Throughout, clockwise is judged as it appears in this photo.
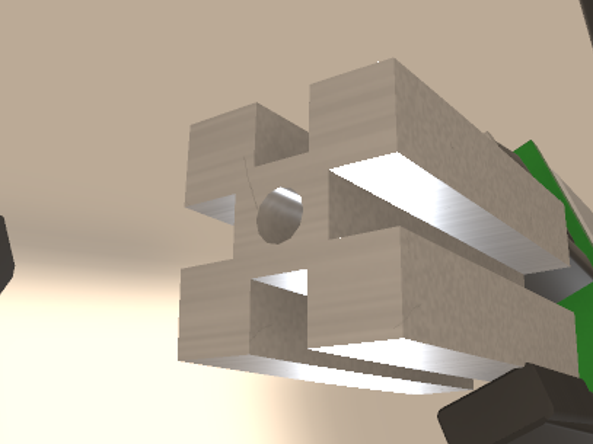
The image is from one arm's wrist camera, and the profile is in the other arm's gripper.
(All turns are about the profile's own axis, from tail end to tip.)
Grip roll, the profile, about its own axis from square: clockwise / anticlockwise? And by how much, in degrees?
23° clockwise
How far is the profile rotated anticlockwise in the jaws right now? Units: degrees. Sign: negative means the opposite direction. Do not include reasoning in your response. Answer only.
-23
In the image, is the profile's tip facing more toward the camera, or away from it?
Toward
